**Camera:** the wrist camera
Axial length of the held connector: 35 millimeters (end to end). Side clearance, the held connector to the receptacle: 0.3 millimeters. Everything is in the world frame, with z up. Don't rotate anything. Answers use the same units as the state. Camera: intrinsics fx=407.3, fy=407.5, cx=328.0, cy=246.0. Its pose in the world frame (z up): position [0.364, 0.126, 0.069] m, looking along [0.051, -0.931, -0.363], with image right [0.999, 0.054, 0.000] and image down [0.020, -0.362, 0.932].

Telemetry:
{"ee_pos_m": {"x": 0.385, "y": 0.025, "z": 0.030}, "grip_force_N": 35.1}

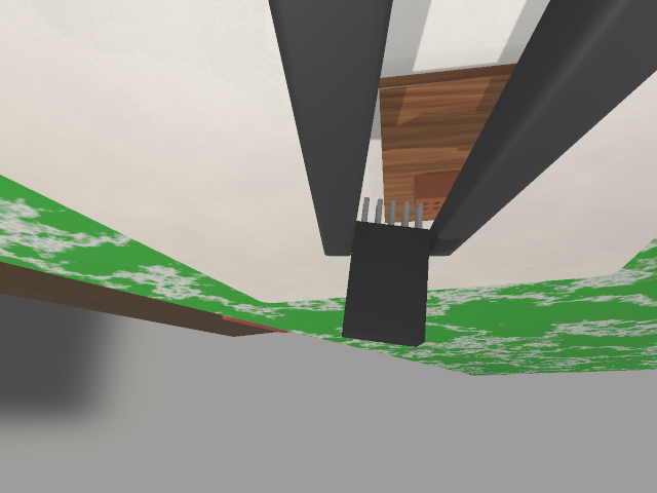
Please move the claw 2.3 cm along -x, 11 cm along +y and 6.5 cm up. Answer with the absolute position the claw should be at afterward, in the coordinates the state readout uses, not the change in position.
{"x": 0.362, "y": 0.135, "z": 0.095}
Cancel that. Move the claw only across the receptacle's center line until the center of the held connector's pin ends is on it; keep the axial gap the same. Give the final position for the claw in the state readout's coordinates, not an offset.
{"x": 0.406, "y": 0.010, "z": 0.030}
